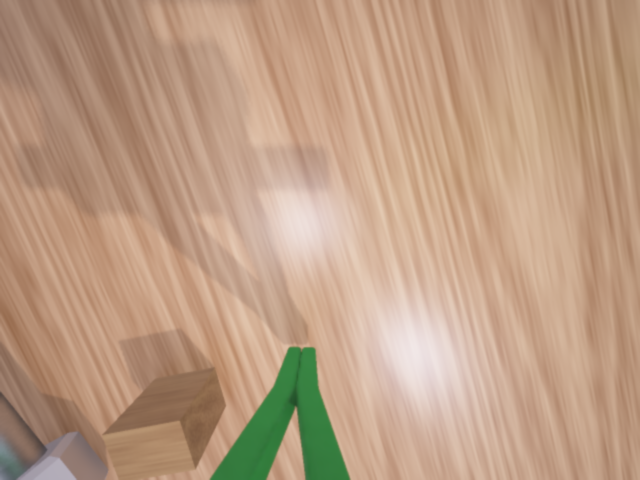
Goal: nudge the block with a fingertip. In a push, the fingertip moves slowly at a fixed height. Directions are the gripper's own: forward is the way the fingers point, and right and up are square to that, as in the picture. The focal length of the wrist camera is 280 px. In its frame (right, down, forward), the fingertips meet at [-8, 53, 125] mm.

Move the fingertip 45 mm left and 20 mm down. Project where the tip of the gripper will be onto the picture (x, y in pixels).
[204, 397]

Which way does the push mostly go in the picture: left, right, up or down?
left

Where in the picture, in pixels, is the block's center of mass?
[172, 418]

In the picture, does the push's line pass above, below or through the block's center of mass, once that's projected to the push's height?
Through it

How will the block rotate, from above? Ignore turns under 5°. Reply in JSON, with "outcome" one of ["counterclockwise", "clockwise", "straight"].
{"outcome": "straight"}
